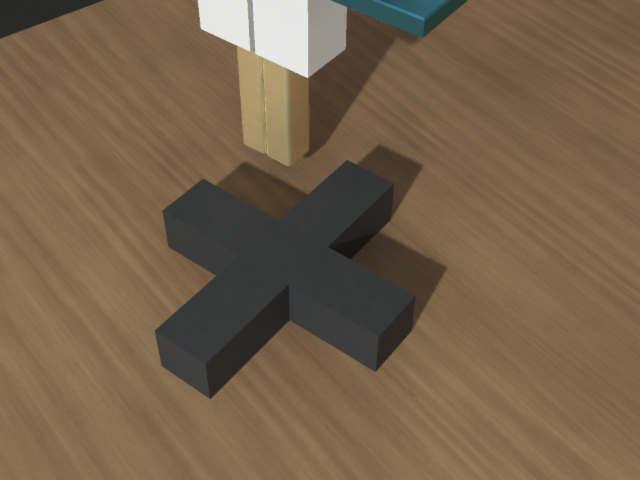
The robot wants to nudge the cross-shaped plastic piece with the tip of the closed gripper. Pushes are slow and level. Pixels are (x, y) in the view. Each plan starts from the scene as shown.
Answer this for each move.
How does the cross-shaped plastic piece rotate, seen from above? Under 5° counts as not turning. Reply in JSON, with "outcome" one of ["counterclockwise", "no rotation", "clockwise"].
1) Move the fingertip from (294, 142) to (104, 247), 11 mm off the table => {"outcome": "counterclockwise"}
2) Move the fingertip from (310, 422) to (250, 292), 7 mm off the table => {"outcome": "clockwise"}
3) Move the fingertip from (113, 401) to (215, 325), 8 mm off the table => {"outcome": "no rotation"}
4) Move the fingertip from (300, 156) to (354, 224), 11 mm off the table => {"outcome": "clockwise"}
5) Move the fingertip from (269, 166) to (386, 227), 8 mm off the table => {"outcome": "clockwise"}
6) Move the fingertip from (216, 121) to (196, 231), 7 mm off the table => {"outcome": "counterclockwise"}
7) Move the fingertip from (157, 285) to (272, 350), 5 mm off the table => {"outcome": "counterclockwise"}
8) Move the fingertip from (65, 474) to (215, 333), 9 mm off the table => {"outcome": "no rotation"}
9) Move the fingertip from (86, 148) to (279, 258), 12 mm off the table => {"outcome": "no rotation"}
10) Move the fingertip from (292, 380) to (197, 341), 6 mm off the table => {"outcome": "clockwise"}
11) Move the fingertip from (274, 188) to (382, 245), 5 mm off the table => {"outcome": "clockwise"}
